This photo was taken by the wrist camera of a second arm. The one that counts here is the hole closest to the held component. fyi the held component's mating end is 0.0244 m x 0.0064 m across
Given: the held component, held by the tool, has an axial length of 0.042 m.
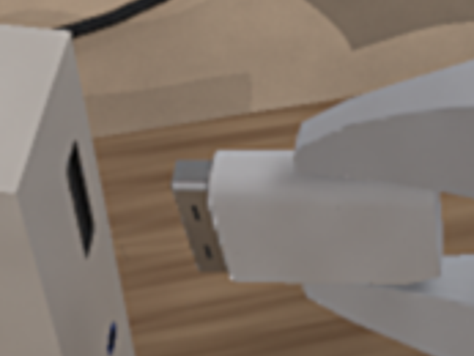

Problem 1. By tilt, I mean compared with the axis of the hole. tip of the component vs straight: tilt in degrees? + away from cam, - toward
+5°
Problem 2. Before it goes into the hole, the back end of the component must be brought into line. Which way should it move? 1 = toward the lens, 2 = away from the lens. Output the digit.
2
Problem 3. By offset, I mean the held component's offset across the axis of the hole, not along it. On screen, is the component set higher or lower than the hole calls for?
lower
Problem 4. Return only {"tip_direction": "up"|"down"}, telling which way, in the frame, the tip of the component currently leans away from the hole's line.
{"tip_direction": "down"}
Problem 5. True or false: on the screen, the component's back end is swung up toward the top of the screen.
True
